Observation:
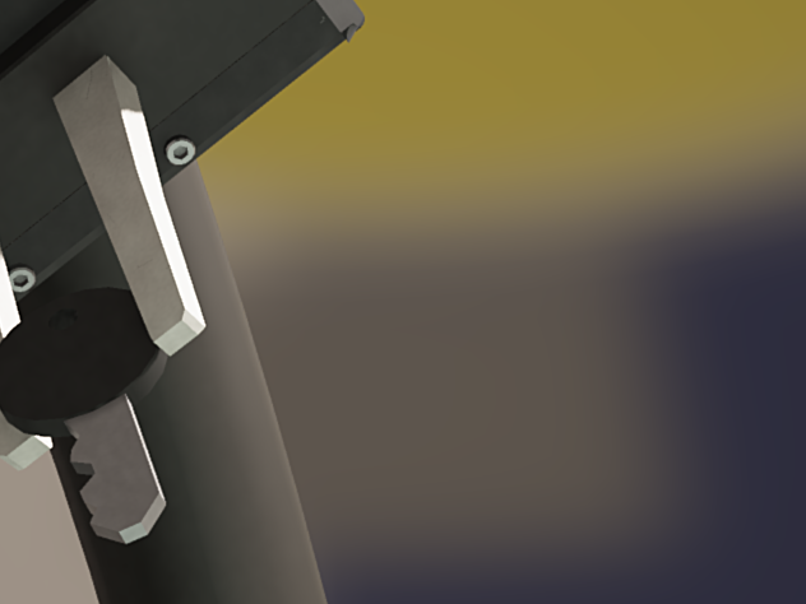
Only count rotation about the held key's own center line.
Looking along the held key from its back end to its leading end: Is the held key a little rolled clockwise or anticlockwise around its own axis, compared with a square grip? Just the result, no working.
anticlockwise
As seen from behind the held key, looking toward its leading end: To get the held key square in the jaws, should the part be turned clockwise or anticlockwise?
clockwise
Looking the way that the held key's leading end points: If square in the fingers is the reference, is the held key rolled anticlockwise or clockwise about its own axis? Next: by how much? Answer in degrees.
18.2° anticlockwise
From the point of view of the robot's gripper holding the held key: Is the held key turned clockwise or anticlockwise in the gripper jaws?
anticlockwise
